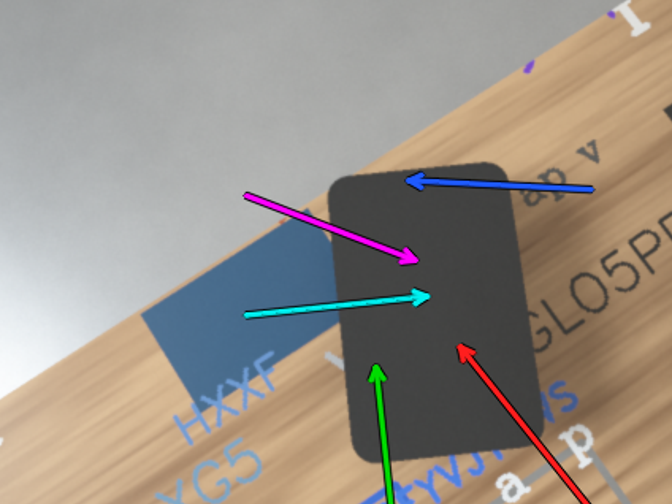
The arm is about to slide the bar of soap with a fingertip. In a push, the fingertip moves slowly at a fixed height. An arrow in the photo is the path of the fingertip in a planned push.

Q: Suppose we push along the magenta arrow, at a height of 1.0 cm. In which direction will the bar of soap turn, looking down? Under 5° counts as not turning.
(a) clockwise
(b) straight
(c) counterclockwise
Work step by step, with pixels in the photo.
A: The push goes from (246, 195) to (415, 260).
In the photo, it goes mostly right.
The center of mass is at (428, 312).
The push's line passes above the center of mass.
Pushing right, above the center of mass, turns it clockwise.
Answer: a
